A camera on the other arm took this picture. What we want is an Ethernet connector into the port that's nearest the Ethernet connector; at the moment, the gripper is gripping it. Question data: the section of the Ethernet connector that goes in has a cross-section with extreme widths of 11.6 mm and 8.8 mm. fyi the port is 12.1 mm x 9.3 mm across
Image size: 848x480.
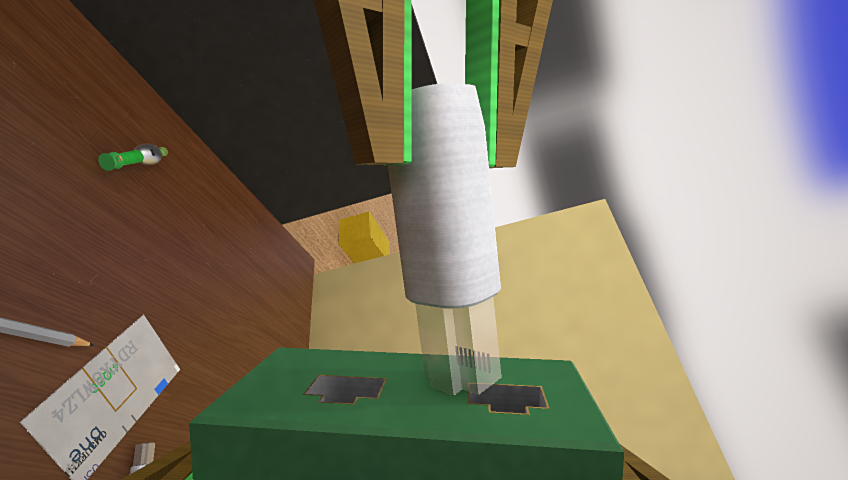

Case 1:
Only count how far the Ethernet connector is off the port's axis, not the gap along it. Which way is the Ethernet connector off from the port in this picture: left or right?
left
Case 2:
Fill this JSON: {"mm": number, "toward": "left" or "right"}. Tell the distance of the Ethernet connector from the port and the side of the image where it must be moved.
{"mm": 7.3, "toward": "right"}
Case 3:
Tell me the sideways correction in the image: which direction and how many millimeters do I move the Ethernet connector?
Right, 7.3 mm
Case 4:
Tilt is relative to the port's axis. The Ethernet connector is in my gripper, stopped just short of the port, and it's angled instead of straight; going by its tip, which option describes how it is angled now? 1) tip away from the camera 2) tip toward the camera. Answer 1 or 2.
1
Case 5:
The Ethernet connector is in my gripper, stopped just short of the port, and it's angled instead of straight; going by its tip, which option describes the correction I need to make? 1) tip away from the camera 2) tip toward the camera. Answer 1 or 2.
2
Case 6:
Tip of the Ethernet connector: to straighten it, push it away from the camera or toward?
Toward
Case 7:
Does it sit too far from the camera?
Yes.
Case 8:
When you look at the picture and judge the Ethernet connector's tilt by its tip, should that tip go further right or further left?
The tip should go further left.
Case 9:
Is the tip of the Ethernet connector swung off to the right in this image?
Yes.
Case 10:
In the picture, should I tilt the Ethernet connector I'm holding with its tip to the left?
Yes
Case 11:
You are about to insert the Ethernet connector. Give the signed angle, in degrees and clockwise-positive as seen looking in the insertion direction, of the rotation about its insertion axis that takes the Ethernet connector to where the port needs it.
-37°
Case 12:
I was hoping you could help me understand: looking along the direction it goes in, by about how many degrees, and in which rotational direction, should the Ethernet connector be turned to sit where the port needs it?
37° counterclockwise
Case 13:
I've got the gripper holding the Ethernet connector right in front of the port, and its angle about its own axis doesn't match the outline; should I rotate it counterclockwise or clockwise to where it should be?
Rotate it 37° counterclockwise.
